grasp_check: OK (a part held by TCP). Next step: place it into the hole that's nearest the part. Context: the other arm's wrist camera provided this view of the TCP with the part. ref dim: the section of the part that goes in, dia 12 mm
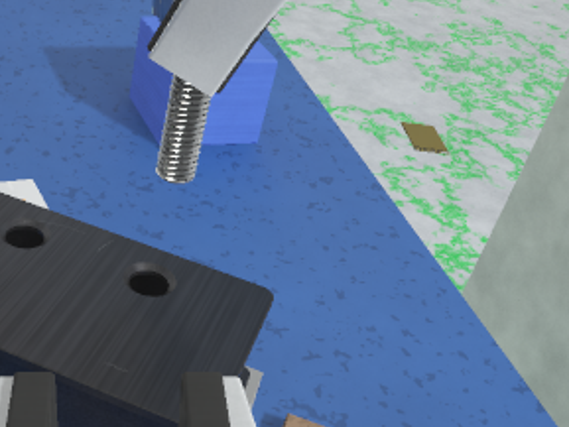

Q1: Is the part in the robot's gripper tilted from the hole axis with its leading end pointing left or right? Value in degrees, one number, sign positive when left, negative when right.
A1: 0
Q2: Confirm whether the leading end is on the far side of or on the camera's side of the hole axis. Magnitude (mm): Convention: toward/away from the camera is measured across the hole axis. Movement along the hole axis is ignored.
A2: Far side, 13.6 mm
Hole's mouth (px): (149, 279)
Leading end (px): (175, 174)
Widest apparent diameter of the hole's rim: 41 px
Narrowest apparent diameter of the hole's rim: 25 px
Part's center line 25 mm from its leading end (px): (189, 98)
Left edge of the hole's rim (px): (129, 275)
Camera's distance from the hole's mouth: 25.5 cm
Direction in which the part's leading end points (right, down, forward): [-0.12, 0.80, 0.59]
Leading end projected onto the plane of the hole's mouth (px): (159, 254)
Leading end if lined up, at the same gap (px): (165, 197)
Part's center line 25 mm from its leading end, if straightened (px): (189, 98)
